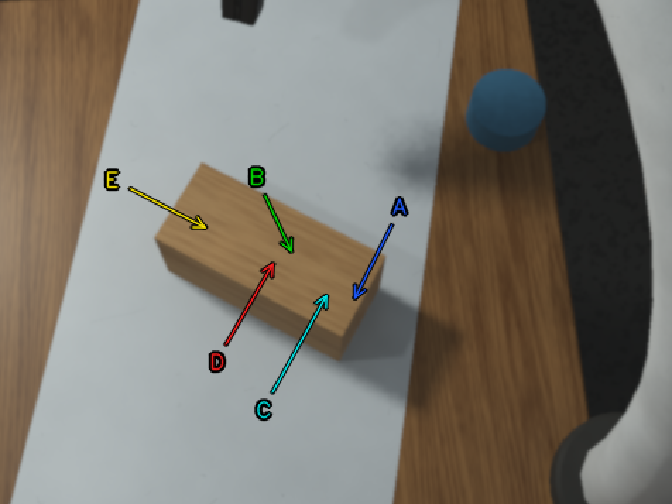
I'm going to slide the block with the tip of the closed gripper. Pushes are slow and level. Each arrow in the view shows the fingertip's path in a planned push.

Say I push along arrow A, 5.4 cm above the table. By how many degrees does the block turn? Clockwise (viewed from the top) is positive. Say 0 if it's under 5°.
24
